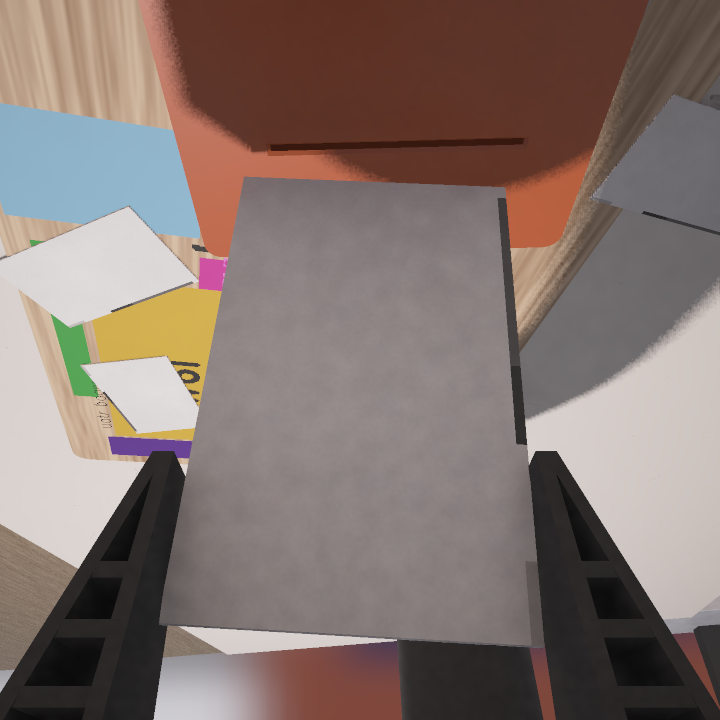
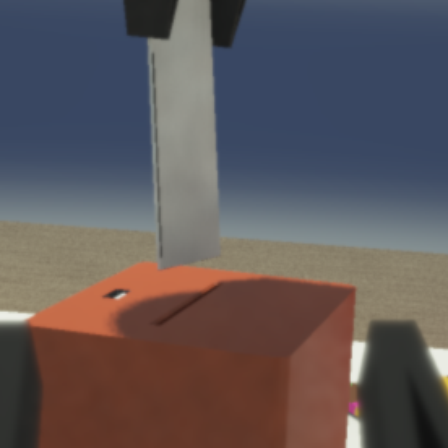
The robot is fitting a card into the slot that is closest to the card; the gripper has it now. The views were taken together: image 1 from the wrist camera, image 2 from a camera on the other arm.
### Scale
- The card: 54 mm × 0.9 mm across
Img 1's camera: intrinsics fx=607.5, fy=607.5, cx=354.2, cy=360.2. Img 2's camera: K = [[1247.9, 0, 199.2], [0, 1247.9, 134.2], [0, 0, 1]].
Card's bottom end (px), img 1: (373, 182)
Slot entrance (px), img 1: (398, 146)
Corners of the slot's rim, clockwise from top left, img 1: (273, 146), (521, 139), (520, 146), (274, 153)
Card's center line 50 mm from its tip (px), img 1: (361, 402)
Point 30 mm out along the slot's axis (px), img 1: (412, 244)
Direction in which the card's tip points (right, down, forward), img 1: [0.06, -0.88, 0.48]
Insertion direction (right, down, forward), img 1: [-0.05, -0.81, 0.58]
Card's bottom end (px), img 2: (191, 262)
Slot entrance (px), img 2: (188, 302)
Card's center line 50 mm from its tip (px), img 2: (183, 83)
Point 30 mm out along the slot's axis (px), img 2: (194, 193)
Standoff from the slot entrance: 9.8 mm
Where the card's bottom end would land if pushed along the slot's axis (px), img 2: (189, 297)
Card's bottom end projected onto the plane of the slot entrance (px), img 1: (371, 153)
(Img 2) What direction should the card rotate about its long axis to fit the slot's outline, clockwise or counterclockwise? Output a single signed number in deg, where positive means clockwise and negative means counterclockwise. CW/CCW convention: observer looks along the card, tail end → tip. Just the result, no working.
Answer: 0.0
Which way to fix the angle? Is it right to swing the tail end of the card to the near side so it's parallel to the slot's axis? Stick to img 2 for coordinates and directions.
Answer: Yes
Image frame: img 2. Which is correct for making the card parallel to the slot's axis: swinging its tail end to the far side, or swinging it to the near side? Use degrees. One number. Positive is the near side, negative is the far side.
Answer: 7.7
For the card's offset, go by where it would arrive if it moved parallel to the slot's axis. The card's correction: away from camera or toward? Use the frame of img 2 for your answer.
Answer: Toward the camera.
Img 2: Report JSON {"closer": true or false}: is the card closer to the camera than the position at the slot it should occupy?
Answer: {"closer": false}
